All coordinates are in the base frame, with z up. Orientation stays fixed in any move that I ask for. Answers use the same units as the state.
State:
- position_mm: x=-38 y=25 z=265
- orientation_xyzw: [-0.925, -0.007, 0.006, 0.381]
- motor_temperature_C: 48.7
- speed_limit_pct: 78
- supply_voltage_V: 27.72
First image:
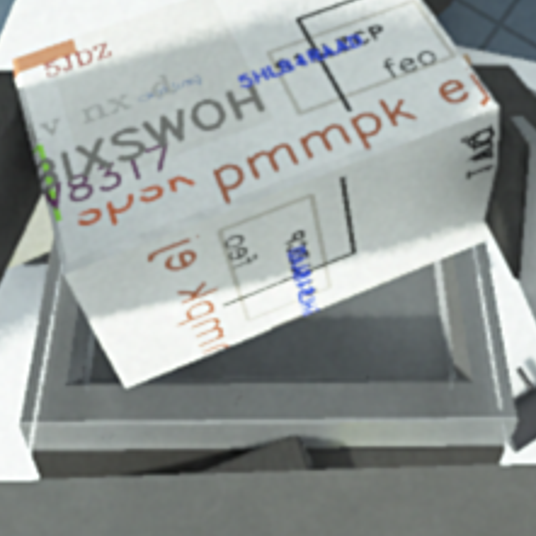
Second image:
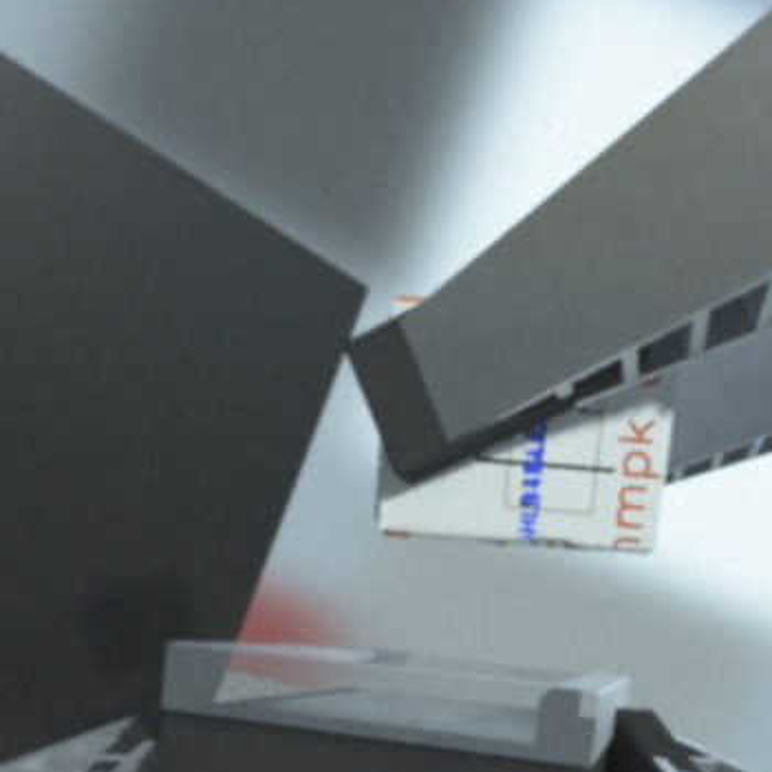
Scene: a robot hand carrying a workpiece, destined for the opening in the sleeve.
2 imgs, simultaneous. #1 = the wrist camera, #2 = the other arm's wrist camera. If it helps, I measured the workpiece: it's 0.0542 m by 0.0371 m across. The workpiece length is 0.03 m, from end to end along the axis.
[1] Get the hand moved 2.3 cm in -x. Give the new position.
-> x=-61 y=25 z=265
